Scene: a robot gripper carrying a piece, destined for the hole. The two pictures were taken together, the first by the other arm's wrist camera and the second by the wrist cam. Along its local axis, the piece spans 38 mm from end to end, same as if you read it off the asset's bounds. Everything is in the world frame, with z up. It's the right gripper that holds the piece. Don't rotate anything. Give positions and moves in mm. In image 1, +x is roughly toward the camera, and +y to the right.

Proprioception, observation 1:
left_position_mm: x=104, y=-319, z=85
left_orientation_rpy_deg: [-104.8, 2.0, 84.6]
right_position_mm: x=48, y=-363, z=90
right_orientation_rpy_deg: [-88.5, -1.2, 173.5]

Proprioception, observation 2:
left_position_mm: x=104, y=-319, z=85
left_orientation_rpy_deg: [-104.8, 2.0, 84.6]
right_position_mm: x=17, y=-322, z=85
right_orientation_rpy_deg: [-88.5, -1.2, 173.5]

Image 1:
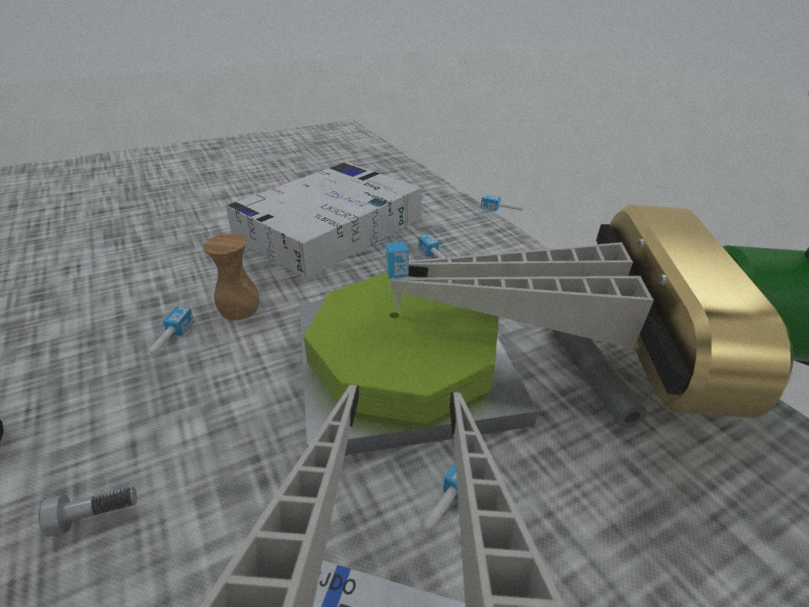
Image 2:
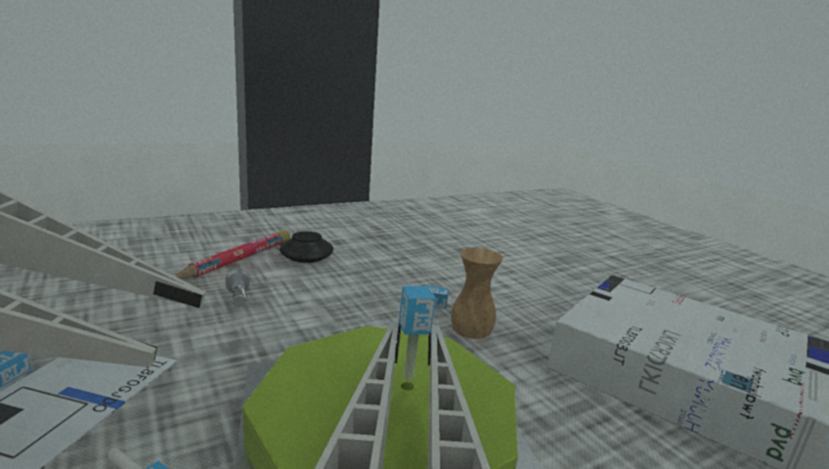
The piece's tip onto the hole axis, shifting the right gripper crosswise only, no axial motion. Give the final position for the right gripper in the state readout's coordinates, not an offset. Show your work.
Now at x=17, y=-322, z=85
Move by x=0, y=-2, z=0
x: 17 + 0 = 17
y: -322 - 2 = -324
z: 85 + 0 = 85
=> x=17, y=-324, z=85

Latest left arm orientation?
[-104.8, 2.0, 84.6]
